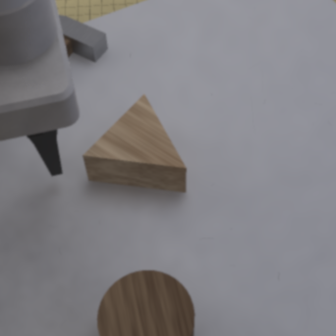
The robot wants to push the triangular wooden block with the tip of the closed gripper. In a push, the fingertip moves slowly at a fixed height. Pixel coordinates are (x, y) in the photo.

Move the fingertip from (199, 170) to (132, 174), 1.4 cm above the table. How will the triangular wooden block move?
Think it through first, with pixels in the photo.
In the photo, it goes mostly left.
The center of mass is at (139, 151).
The push's line passes below the center of mass.
Pushing left, below the center of mass, turns it clockwise.
Answer: It slides, and turns clockwise by about 45° (seen from above).
